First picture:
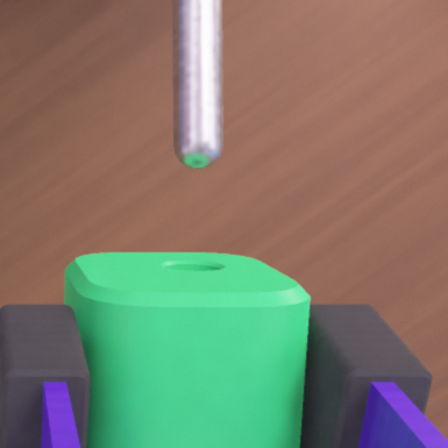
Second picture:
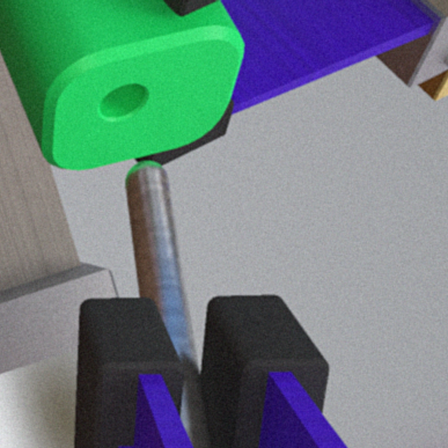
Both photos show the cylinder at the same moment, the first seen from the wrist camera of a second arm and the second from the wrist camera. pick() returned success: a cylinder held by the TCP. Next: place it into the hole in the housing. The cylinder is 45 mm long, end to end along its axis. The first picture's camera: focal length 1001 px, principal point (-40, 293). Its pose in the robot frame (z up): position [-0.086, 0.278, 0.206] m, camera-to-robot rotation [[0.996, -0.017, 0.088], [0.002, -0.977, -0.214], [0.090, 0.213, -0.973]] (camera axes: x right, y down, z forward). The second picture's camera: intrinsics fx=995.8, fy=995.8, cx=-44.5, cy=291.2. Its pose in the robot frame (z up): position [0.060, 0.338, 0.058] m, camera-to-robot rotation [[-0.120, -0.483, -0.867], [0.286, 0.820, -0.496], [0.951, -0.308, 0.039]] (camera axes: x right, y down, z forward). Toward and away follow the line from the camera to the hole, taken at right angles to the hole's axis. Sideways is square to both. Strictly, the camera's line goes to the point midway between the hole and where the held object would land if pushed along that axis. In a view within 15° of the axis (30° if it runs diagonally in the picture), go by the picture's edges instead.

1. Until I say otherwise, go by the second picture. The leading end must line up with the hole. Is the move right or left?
Right

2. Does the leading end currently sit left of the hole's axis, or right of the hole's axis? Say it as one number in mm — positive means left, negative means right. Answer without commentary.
1.0

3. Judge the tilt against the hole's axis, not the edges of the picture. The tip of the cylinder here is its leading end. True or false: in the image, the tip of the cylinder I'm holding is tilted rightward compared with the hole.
True

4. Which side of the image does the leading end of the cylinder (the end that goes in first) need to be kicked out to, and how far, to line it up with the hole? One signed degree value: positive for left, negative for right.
13°

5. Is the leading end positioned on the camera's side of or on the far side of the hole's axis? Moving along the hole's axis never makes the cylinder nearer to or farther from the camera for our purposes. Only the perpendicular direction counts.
Camera's side

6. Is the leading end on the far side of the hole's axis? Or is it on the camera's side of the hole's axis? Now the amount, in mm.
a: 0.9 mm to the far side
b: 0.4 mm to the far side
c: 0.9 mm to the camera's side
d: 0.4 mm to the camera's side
c
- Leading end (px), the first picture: (198, 168)
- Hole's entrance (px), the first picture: (192, 265)
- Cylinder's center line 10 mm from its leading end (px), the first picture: (197, 83)
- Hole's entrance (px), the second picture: (123, 103)
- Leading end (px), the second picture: (144, 165)
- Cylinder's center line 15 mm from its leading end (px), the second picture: (158, 262)
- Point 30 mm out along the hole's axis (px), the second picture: (209, 283)
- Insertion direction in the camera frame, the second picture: [-0.27, -0.83, 0.50]
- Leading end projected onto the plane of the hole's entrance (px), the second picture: (114, 103)
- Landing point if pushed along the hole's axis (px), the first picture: (194, 263)

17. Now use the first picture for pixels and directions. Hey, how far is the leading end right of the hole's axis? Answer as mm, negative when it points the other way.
0.1
